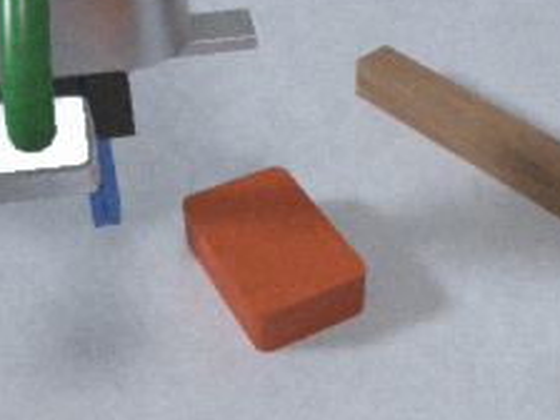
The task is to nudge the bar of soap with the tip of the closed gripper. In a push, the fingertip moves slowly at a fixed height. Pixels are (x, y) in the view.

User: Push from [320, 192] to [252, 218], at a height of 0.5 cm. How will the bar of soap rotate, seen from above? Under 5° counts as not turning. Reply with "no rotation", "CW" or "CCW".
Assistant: CCW
